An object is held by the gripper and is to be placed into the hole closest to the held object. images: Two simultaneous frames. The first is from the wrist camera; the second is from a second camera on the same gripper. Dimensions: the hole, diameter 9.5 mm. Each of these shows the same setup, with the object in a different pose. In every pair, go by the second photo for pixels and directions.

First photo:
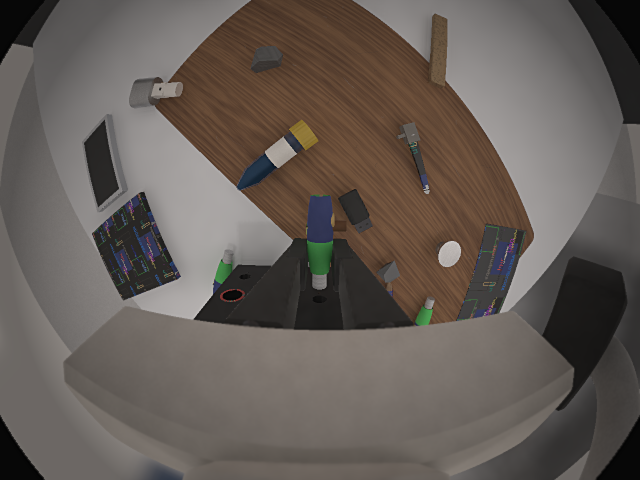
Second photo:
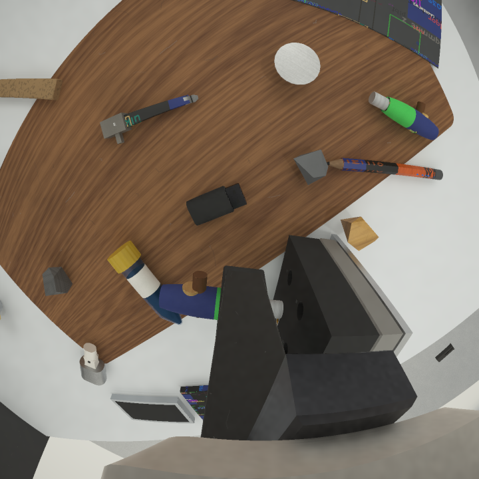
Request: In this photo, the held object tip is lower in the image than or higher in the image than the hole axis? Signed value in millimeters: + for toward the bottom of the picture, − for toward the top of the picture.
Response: 0.0
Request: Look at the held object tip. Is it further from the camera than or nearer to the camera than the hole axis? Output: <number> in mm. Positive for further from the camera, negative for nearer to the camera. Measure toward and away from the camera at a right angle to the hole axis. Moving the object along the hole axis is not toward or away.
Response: 0.0
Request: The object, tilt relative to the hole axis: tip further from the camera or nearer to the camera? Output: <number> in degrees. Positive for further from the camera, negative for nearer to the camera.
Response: 0
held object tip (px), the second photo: [281, 309]
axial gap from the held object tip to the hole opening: 9.6 mm

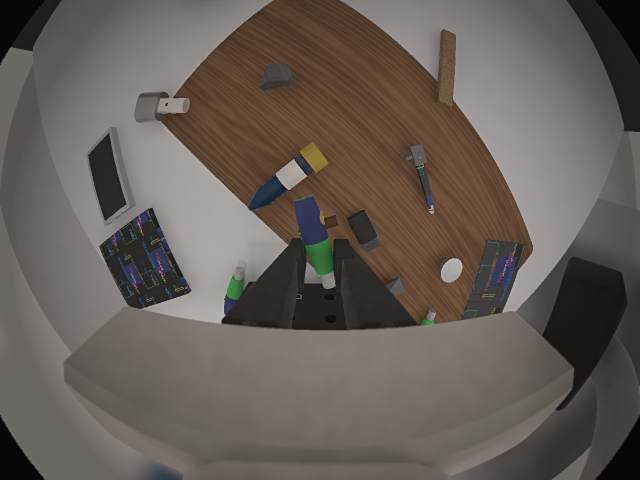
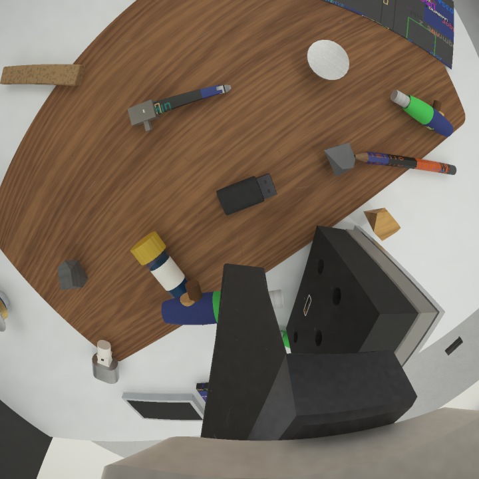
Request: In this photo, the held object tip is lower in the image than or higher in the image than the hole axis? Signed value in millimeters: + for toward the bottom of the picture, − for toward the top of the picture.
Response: 2.7
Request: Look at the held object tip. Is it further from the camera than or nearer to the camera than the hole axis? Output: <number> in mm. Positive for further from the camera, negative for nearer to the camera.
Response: -1.1
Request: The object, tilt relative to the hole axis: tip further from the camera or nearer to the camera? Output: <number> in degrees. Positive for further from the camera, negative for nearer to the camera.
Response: -10
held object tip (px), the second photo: [282, 298]
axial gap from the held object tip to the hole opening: 28.4 mm

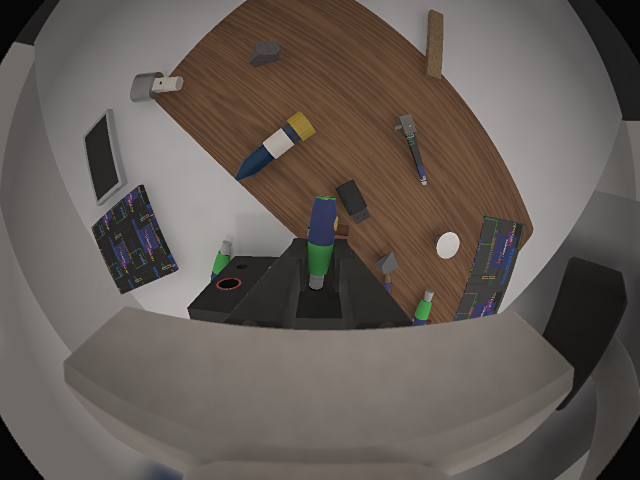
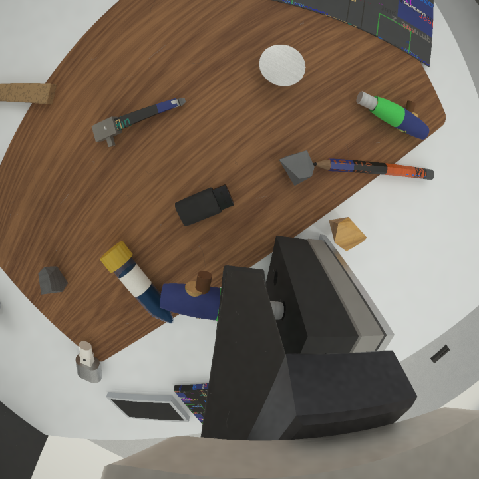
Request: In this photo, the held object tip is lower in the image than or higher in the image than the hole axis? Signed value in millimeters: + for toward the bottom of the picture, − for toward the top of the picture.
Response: 0.2
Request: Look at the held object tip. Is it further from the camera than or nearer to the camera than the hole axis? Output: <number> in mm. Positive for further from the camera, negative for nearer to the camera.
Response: -0.2
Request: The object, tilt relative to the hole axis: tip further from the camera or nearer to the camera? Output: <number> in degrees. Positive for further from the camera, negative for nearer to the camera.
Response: 7
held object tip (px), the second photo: [280, 311]
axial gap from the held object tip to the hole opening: 1.3 mm

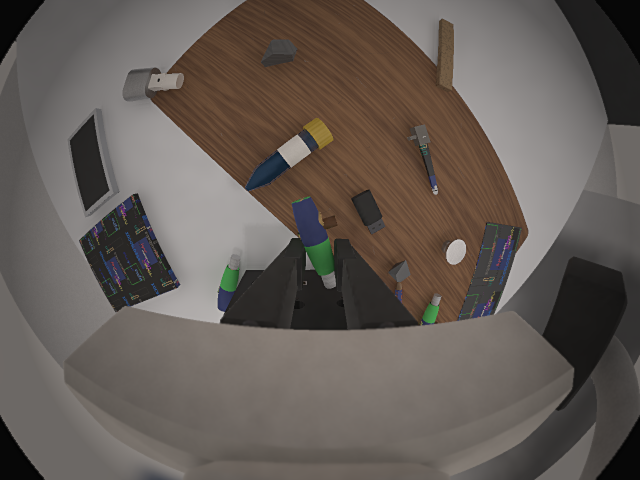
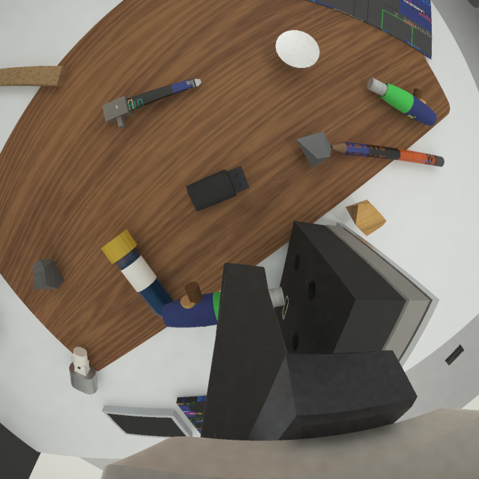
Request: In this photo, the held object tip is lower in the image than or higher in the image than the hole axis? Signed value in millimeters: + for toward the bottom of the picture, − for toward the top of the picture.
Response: 3.4
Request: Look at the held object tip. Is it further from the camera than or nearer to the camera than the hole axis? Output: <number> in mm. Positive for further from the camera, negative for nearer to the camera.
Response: 9.3
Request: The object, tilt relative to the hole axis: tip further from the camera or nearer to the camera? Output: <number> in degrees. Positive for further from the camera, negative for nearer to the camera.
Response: -9
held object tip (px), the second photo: [282, 295]
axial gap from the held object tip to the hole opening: 10.5 mm

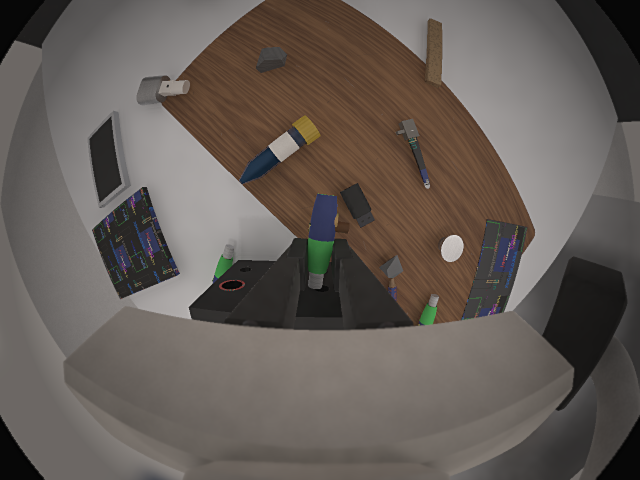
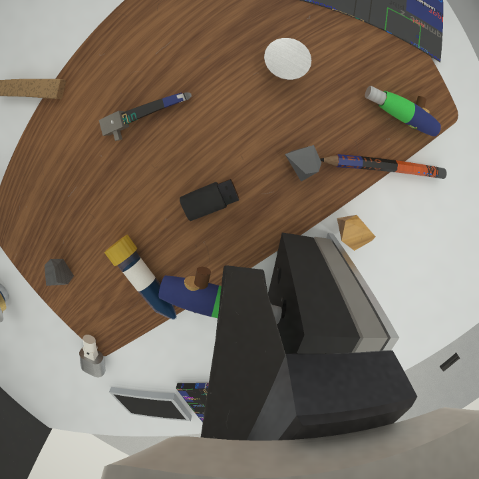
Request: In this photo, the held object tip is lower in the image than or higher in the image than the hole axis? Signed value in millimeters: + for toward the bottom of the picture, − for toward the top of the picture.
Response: 3.5
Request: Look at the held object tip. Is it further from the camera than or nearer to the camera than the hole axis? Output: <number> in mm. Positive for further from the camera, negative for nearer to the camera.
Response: 2.8
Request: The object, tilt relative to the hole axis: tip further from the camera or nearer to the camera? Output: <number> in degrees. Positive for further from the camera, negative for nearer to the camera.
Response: 4
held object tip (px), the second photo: [278, 315]
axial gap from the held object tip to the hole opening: 1.5 mm

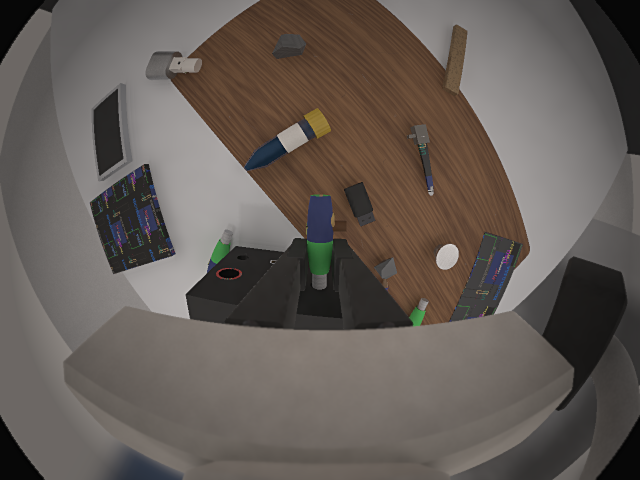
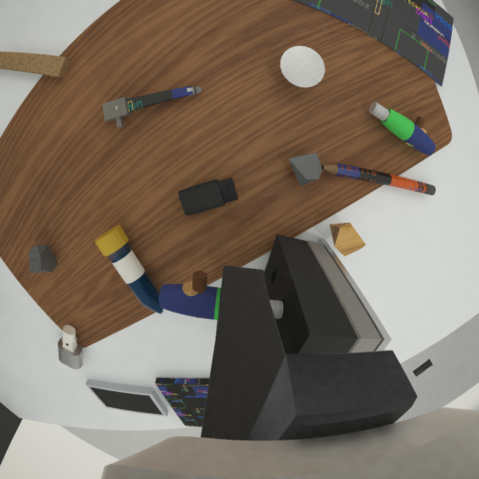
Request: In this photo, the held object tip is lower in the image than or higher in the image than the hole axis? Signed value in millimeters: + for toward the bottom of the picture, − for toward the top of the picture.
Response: 0.5
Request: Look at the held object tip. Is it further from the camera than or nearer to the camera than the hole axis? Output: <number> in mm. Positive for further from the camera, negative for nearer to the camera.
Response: -2.5
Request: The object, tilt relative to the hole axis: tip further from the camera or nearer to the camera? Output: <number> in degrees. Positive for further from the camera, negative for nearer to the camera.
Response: -4
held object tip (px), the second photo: [281, 309]
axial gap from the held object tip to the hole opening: 0.6 mm
